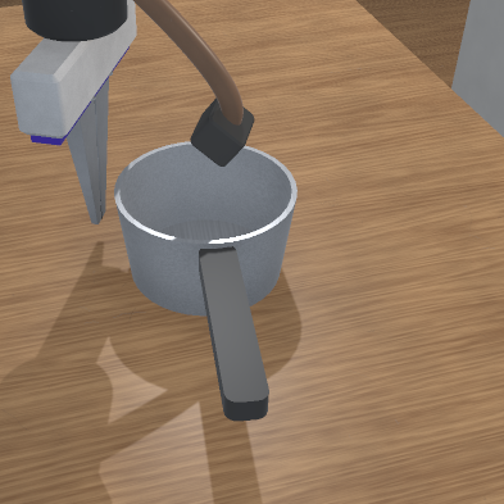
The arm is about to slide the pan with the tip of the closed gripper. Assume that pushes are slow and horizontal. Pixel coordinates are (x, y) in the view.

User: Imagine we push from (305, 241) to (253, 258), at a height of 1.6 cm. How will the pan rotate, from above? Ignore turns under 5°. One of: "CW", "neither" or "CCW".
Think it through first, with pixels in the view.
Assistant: In the view, it goes mostly left.
The center of mass is at (207, 242). Projected to the push's height, it's at (207, 255).
The push's line passes below the center of mass.
Pushing left, below the center of mass, turns it clockwise.
Answer: CW
